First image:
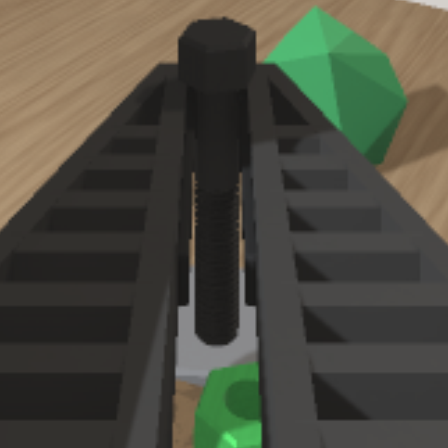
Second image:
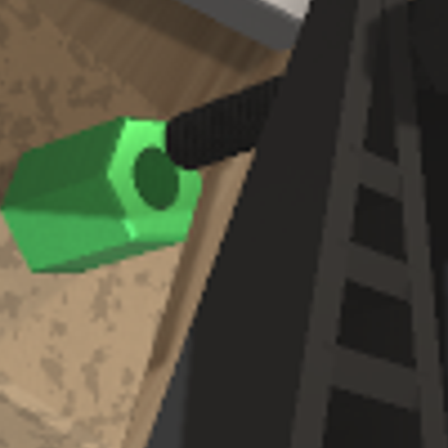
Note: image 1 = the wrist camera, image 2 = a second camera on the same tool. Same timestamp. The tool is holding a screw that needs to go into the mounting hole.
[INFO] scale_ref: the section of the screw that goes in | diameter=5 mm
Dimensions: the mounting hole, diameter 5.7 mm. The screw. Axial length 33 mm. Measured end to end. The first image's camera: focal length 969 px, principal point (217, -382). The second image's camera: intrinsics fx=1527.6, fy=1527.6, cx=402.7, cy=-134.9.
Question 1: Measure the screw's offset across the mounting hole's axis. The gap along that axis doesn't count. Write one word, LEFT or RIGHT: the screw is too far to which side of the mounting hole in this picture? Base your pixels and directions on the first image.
LEFT
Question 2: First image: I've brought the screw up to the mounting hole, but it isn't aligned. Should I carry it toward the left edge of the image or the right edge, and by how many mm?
The right edge, 4 mm
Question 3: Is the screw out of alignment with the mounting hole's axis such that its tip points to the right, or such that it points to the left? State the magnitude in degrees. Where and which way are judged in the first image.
Right, 2.4°
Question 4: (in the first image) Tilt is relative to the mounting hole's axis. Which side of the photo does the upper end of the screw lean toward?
The left.
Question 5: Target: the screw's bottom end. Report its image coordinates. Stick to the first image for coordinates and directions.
(217, 331)
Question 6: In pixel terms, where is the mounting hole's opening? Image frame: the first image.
(249, 399)
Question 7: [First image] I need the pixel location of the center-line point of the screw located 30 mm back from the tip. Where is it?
(217, 61)
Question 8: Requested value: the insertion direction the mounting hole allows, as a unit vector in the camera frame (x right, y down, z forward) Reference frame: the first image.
[-0.04, 1.00, 0.00]
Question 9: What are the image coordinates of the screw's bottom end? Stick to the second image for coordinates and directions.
(183, 143)
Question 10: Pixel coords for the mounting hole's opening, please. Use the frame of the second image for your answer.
(156, 178)
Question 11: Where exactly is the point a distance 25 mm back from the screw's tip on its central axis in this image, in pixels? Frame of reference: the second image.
(411, 58)
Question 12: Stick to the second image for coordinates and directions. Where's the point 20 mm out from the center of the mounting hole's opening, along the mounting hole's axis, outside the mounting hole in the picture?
(329, 120)
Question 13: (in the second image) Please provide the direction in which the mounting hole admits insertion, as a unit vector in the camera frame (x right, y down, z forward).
[-0.78, 0.34, 0.52]
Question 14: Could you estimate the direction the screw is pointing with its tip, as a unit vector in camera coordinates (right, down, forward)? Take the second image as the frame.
[-0.76, 0.35, 0.55]
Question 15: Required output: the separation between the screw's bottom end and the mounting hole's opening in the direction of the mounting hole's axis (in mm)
7 mm
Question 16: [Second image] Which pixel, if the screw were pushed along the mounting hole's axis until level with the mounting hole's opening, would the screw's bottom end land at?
(123, 164)
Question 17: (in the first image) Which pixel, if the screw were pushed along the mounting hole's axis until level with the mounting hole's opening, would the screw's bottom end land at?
(214, 397)
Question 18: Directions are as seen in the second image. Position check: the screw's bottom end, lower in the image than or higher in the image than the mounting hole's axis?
Higher
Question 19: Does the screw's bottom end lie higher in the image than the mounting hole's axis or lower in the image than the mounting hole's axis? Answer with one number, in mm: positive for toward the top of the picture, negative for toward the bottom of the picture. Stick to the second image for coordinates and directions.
+2
